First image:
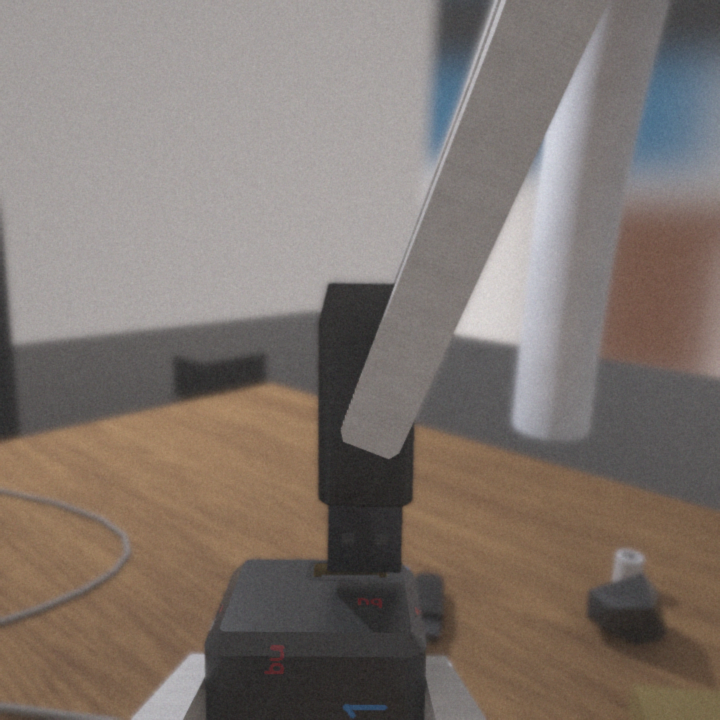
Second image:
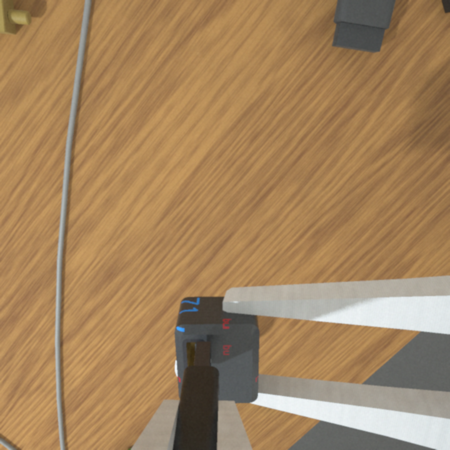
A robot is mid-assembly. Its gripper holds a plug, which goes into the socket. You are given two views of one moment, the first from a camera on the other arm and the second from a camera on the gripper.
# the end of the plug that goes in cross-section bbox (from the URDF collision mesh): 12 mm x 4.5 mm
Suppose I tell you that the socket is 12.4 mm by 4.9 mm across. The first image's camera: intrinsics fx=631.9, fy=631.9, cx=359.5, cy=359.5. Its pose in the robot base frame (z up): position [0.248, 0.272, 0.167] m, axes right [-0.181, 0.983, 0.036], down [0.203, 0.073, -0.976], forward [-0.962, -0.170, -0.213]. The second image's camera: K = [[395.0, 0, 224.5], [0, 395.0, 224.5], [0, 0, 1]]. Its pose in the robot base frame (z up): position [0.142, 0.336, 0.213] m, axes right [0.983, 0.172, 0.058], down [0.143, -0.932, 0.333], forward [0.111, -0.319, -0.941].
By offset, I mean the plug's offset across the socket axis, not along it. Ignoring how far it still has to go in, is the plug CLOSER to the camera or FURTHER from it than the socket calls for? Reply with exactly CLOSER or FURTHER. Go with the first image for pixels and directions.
CLOSER
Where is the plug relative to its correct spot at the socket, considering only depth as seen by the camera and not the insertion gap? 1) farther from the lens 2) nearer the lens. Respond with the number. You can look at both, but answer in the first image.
2
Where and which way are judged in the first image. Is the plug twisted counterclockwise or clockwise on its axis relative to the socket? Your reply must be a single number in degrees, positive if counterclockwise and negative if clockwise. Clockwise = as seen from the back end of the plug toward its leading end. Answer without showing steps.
-2
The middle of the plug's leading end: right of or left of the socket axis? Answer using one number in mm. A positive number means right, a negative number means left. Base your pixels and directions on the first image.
2
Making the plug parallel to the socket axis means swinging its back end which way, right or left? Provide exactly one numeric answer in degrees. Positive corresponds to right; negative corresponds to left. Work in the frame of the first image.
0
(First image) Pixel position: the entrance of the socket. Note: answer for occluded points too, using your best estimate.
x=350, y=570
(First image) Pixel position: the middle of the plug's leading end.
x=364, y=566
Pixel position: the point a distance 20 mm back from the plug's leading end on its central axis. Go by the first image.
x=366, y=448
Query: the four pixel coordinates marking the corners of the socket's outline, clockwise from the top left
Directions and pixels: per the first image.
x=314, y=563, x=386, y=563, x=387, y=577, x=312, y=577
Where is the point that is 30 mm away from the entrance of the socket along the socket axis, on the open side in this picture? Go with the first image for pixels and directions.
x=352, y=396
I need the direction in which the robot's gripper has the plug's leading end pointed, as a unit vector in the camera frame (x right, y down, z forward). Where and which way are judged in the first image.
[-0.01, 0.99, 0.15]
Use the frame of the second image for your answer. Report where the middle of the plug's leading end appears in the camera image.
x=203, y=357
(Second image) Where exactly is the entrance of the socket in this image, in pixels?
x=194, y=358
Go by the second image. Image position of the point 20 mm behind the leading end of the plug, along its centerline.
x=199, y=408
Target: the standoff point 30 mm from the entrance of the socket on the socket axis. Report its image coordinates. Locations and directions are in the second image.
x=185, y=441
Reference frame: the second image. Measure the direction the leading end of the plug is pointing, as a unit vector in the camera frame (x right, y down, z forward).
[0.00, -0.36, 0.93]
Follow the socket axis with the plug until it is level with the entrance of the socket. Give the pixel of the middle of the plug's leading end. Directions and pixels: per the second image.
x=204, y=352
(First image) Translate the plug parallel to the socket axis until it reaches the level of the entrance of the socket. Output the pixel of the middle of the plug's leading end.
x=364, y=579
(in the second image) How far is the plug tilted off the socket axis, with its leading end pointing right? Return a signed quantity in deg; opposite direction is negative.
0
